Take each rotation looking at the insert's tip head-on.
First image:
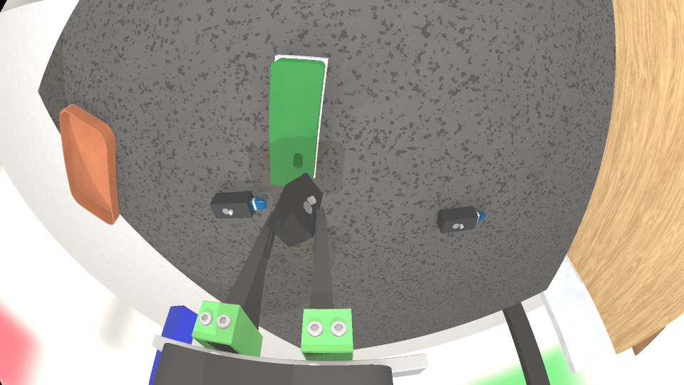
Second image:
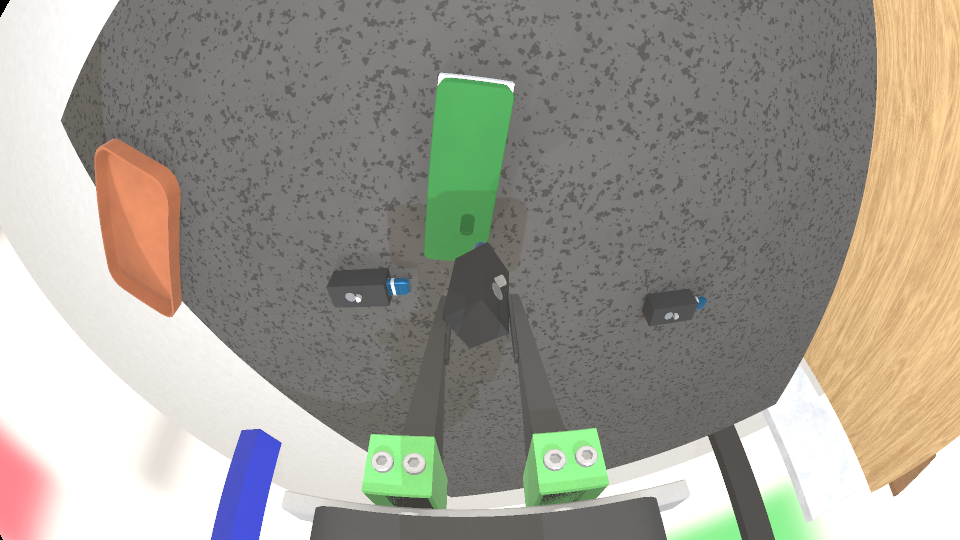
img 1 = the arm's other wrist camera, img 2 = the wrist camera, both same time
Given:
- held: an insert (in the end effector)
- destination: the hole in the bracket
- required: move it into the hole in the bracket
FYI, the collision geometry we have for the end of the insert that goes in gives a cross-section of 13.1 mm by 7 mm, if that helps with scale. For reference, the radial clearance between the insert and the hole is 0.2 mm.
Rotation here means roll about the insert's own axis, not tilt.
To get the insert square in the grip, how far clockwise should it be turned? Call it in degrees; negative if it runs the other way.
-32
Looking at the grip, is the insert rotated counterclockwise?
no
